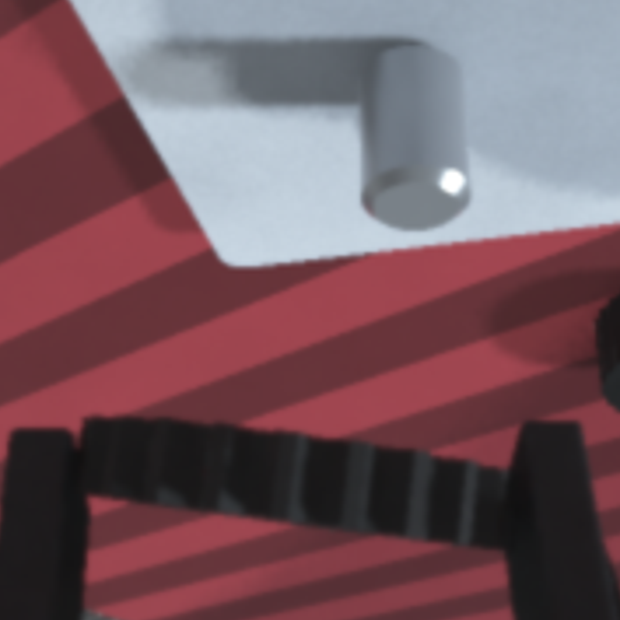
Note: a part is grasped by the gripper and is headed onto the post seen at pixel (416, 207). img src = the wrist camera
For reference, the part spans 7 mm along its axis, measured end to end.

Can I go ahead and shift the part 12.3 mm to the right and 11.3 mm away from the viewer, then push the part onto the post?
No. Swing the part's rear end 7 deg to the right and 19 deg toward the viewer, pivoting on its leading end. Then make that move, and slide it straight on.
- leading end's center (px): (300, 449)
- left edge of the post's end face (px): (372, 208)
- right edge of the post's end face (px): (459, 207)
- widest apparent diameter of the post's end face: 88 px
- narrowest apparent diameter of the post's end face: 49 px
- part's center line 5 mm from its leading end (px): (294, 501)
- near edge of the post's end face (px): (417, 182)
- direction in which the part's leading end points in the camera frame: [0.13, -0.97, 0.19]
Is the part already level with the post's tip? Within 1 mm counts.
no
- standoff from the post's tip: 35.2 mm
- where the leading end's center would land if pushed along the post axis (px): (306, 150)
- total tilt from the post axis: 21 deg
